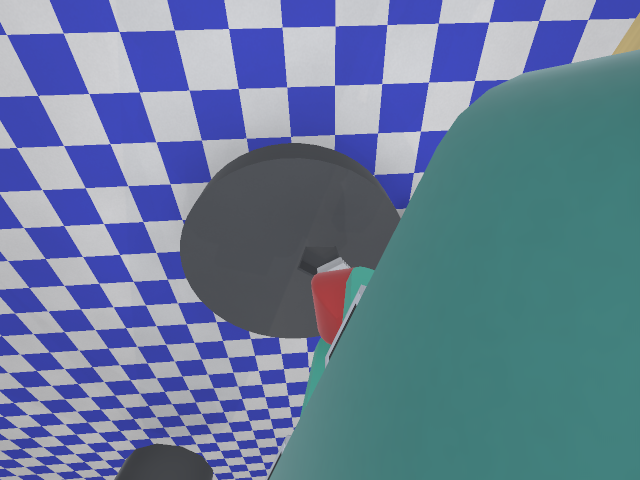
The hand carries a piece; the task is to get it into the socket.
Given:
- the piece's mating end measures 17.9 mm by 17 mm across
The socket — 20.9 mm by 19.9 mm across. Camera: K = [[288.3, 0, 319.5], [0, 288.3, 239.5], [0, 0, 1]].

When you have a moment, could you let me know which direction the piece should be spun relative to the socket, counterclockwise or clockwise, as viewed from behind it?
Clockwise

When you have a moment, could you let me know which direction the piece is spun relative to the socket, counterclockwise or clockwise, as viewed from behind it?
Counterclockwise

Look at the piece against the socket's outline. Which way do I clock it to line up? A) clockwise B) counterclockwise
A

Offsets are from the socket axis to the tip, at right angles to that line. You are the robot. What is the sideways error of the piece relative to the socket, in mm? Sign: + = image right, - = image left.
+6.2 mm

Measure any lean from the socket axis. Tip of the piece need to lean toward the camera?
Yes

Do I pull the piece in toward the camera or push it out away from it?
Push it out away from the camera, 4.0 mm.

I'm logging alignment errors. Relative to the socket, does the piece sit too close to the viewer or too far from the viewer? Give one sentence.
It sits too close to the viewer.
